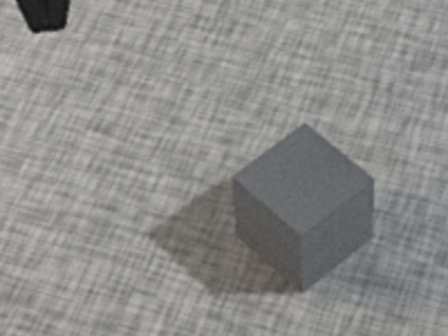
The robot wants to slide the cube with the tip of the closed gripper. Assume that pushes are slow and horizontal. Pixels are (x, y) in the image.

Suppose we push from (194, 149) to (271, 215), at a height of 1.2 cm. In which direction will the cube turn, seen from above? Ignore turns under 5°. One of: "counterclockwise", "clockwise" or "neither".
counterclockwise
